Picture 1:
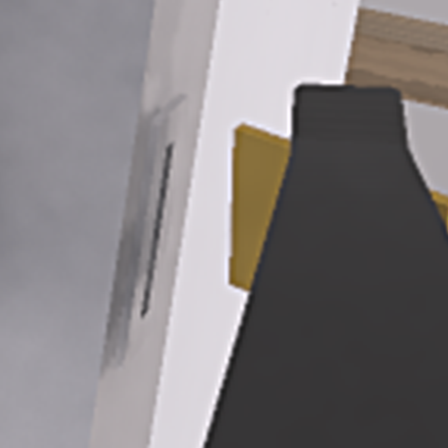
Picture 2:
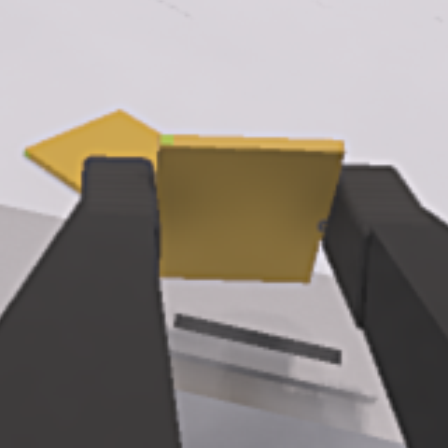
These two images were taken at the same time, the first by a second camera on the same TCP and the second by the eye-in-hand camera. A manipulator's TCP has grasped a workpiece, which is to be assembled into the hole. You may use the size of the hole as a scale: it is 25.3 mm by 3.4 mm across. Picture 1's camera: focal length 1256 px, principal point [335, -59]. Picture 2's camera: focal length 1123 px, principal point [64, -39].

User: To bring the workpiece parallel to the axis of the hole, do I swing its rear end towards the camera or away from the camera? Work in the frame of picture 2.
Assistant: away
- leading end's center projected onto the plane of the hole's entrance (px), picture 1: [164, 188]
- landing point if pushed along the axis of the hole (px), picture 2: [217, 328]
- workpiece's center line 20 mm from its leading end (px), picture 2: [242, 196]
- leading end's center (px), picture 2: [227, 275]
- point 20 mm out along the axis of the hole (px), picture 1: [299, 264]
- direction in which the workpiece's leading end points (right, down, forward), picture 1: [-0.85, -0.22, 0.48]
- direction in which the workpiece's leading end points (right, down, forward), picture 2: [0.00, 0.73, 0.68]
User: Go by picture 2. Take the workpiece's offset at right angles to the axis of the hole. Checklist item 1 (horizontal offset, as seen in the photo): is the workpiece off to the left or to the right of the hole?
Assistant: Left
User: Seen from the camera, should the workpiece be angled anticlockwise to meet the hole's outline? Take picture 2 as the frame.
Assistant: No
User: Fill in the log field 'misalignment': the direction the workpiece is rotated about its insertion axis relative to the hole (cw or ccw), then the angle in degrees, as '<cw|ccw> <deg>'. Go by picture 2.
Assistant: ccw 11
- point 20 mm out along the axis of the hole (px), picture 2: [279, 229]
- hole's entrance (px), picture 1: [157, 230]
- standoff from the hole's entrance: 9.9 mm
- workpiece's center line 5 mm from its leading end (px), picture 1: [265, 216]
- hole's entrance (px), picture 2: [257, 338]
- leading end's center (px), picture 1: [234, 204]
